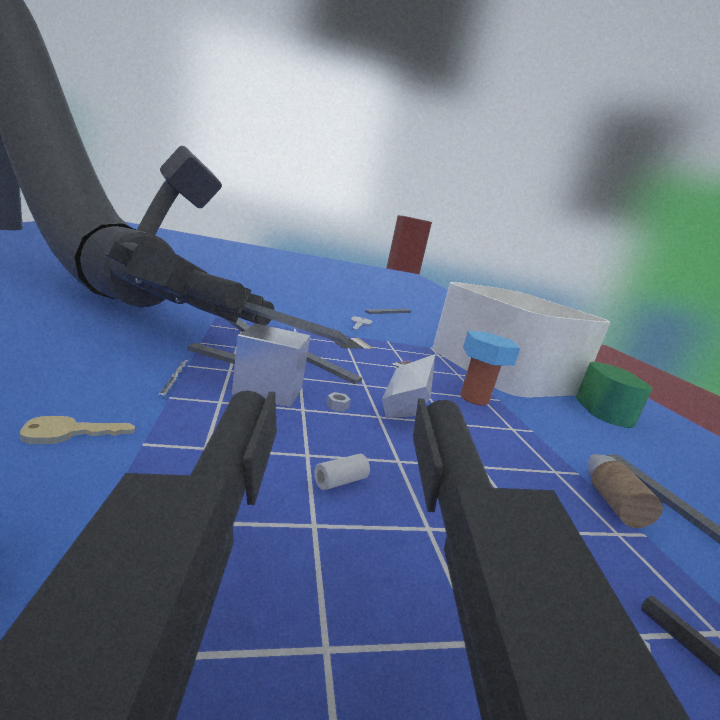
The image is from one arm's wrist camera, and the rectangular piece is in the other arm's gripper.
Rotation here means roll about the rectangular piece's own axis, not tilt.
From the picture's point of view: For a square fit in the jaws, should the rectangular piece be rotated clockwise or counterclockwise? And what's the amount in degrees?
3.8 degrees counterclockwise
